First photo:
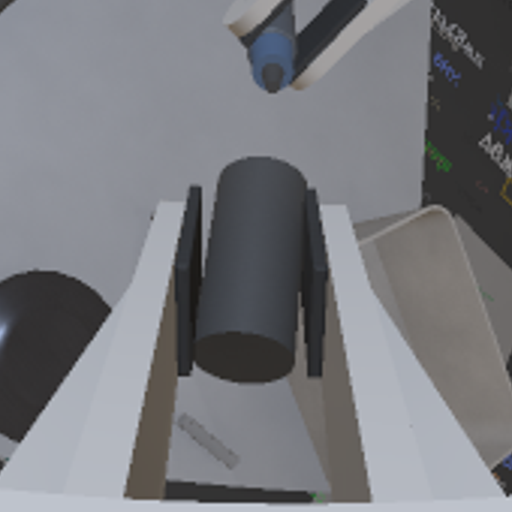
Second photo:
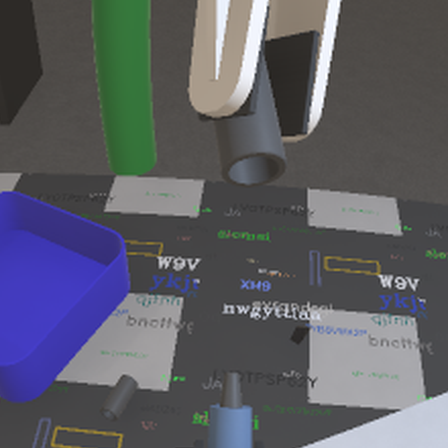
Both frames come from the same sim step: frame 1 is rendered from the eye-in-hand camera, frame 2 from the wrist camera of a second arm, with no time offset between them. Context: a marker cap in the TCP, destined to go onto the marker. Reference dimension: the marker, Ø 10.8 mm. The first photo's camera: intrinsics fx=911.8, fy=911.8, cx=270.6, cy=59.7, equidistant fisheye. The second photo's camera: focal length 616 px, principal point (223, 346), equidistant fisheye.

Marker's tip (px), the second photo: (231, 373)
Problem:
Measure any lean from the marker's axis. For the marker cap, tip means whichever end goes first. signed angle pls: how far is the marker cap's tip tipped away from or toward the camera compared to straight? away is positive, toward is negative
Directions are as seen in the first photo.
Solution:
-17.6°
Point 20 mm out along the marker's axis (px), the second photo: (234, 288)
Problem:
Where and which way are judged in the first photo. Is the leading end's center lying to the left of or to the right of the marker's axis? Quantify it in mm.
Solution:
2.3 mm left
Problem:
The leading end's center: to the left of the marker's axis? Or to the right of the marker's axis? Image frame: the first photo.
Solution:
Left
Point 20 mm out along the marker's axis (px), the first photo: (273, 128)
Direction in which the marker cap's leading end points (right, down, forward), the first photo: [0.08, -0.66, 0.75]
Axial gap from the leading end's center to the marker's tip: 48.9 mm
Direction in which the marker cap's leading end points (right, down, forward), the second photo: [0.12, 0.96, -0.27]
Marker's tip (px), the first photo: (272, 87)
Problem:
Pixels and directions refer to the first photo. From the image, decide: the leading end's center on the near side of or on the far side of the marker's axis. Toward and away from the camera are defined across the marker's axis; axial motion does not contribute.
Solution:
Near side
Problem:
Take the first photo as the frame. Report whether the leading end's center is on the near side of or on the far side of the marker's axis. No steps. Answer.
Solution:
Near side
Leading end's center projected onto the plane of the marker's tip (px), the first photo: (262, 73)
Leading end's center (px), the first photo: (262, 185)
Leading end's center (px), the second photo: (254, 170)
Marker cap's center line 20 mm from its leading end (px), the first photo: (252, 276)
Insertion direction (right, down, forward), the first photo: [-0.01, -0.40, 0.92]
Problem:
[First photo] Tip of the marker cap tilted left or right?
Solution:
Right
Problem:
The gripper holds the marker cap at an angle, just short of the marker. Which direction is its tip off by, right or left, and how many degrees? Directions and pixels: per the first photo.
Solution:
Right, 5.2 degrees
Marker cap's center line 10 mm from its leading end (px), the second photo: (248, 137)
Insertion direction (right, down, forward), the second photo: [-0.03, 1.00, 0.01]
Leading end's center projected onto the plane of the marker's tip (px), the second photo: (249, 373)
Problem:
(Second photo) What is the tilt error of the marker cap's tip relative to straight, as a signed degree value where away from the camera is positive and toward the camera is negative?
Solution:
-16.1°
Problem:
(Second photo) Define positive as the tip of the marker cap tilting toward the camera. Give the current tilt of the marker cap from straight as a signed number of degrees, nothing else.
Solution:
16.1
